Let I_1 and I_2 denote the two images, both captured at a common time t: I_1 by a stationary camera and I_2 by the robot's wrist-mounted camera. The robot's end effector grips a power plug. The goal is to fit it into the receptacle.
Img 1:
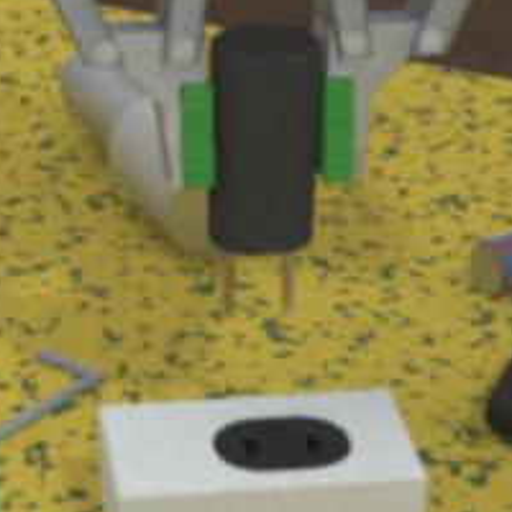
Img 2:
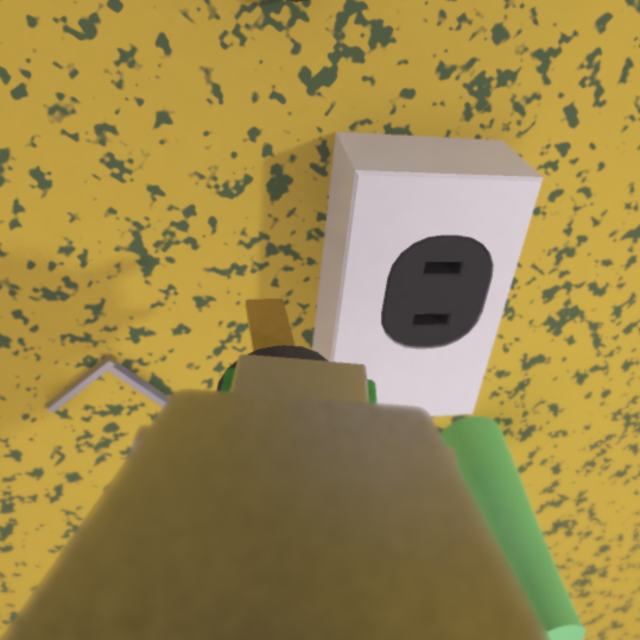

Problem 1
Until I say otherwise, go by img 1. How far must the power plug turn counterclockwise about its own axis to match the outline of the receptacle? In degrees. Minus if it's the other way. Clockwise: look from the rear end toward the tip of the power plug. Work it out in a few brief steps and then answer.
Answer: Across its tip, its midline runs from [224, 312] to [290, 308]
Matched to the receptacle, that would run from [224, 312] to [290, 308]
So it's rolled about 0°
Answer: 0
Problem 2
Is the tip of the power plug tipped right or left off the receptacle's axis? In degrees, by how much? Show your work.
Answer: Tip at [257, 310]
50 mm back along its center line: [264, 87]
If it were straight, that would be at [262, 83]
The difference has a component of 1.6 px right
At about 5.01 px/mm, that's 1.6 / 5.01 = 0.3 mm
Its rear end leans asin(0.3 / 50) = 0° that way
Answer: 0°
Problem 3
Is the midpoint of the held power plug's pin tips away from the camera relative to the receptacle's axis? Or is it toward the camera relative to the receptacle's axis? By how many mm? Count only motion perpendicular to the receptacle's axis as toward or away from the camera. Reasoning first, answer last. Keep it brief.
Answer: Img 1: tip at [257, 310], receptacle at [281, 442]
Img 2: tip at [262, 331], receptacle at [437, 295]
Let g be the gap along the axis, d the offset away from img 1's camera, and s the offset to the right in img 1
s ≈ -5.7 mm
In img 1 it looks 28.0 mm out along the axis: 0.87 g + 0.49 d = 28.0
In img 2 it looks -8.9 mm out along the axis: 0.63 g - 0.54 d - 0.56 s = -8.9
Solving: g = 11.8 mm, d = 36.2 mm
Answer: Away, 36.2 mm
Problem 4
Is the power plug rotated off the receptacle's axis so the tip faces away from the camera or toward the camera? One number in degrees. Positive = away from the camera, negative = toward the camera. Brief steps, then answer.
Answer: If it were straight, the power plug would be seen about 64° from end-on
It's seen about 61° from end-on
Its rear end leans 64 - 61 = 3° toward the camera, so its tip points away from the camera
Answer: +3
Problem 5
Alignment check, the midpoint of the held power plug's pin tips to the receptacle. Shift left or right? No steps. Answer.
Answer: Right
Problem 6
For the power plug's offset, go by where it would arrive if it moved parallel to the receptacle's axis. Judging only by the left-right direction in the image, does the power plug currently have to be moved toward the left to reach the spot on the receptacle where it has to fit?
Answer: No
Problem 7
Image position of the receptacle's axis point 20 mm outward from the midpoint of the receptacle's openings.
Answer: [284, 354]
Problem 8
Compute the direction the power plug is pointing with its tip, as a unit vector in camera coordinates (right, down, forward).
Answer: [-0.02, 0.80, 0.59]
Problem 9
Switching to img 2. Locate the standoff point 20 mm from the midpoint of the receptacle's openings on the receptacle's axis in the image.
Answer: [471, 357]
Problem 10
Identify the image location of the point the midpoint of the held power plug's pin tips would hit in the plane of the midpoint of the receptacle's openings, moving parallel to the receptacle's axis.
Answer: [257, 294]
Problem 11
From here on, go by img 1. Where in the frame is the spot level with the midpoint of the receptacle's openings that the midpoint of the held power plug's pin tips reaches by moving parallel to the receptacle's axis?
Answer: [256, 359]
